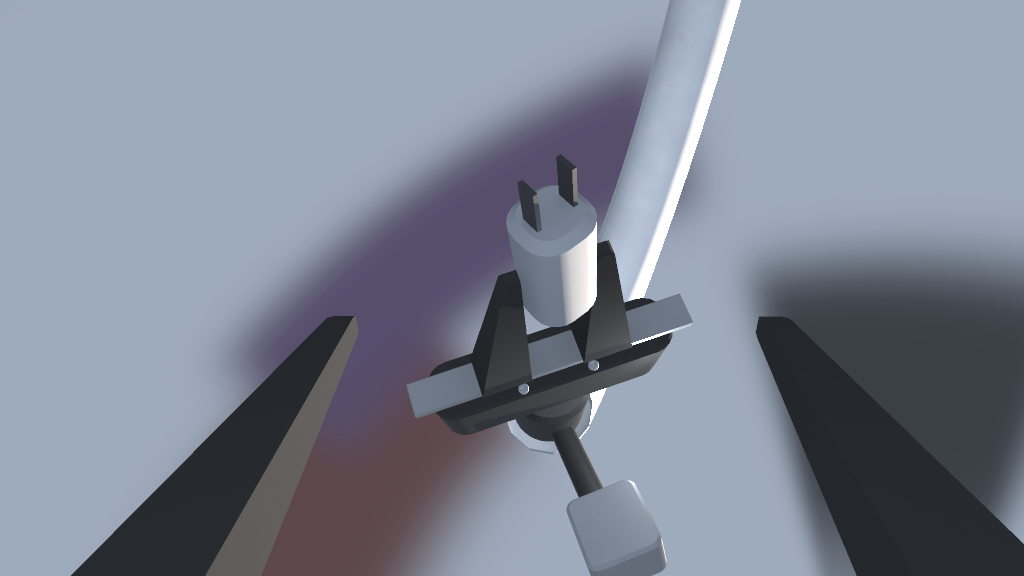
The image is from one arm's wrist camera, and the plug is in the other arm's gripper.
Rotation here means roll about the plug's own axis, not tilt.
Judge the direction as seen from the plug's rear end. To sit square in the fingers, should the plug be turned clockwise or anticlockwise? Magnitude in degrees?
anticlockwise, 20 degrees

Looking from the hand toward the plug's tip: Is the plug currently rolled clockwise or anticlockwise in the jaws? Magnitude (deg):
clockwise, 20 degrees

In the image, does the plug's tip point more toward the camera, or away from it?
toward

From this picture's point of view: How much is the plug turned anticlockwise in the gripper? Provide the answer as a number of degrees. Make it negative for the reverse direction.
20

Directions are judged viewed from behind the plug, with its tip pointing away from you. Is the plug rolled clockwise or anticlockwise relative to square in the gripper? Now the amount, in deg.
clockwise, 20 degrees
